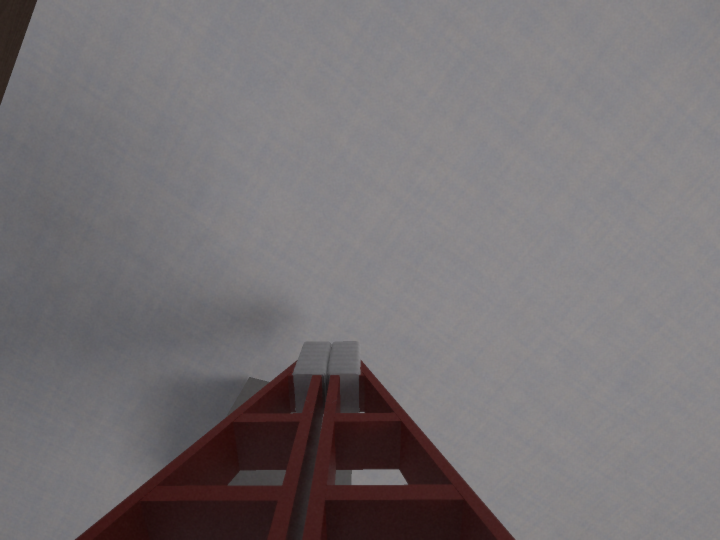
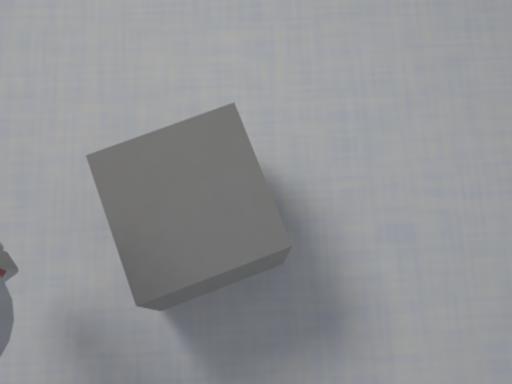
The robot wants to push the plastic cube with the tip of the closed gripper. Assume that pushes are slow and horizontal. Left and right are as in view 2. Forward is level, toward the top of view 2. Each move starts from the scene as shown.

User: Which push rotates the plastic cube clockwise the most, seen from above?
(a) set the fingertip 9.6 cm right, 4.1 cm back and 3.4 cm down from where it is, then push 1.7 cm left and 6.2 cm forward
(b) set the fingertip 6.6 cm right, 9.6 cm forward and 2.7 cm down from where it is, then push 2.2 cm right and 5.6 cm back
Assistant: (b)

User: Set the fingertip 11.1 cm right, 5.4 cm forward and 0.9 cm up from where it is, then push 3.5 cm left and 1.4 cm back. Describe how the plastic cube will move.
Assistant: It slides, and turns counterclockwise by about 25° (seen from above).

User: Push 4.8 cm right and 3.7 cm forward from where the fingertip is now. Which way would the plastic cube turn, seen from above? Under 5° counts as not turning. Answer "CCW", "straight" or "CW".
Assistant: CW

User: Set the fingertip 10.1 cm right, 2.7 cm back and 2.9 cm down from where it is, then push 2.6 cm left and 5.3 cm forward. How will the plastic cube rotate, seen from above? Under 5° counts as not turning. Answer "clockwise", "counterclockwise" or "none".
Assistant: counterclockwise

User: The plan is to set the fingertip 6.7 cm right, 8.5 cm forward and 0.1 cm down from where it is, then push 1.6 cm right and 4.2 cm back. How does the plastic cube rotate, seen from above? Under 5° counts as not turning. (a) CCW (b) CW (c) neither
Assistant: b

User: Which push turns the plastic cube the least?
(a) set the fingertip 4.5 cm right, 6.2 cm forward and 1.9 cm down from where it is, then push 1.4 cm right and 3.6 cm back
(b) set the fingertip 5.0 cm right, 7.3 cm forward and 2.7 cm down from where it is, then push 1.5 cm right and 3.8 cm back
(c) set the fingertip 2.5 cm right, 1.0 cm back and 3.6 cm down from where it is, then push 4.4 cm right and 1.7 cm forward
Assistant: (b)

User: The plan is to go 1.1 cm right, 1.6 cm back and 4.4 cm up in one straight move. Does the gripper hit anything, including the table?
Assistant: No.

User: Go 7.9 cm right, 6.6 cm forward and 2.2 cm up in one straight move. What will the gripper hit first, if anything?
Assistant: The plastic cube
